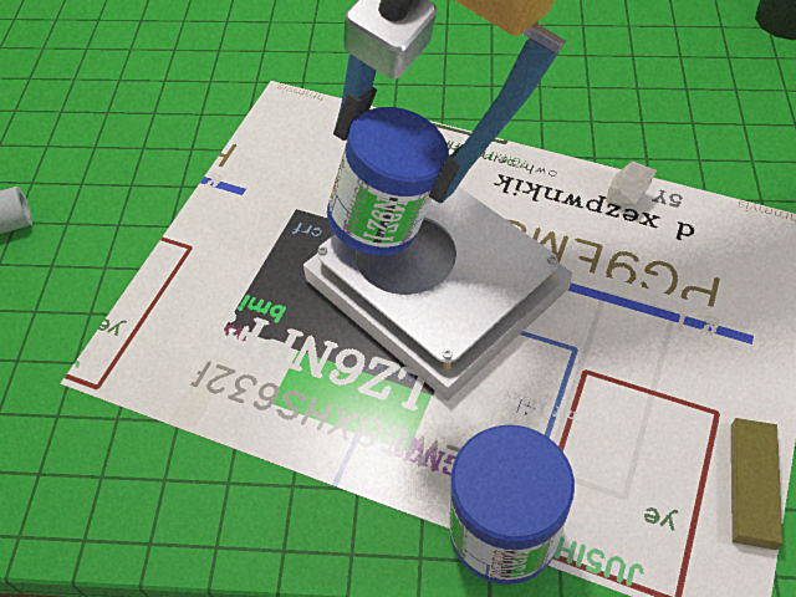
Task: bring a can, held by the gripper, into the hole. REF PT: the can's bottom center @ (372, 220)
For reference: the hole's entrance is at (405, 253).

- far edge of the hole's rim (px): (402, 214)
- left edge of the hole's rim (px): (355, 256)
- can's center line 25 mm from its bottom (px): (380, 196)
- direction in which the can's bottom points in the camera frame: [-0.26, 0.58, 0.78]
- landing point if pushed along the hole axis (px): (372, 230)
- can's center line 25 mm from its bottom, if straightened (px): (369, 196)
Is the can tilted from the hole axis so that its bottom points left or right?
left
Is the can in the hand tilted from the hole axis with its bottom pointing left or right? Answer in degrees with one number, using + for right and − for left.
-17
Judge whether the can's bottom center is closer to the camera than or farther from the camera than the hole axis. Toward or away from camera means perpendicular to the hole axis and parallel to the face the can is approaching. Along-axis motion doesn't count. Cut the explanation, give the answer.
farther
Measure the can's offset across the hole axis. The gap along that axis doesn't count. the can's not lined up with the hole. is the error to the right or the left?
to the left
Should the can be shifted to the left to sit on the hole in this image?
No
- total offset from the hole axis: 31.7 mm
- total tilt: 17 degrees
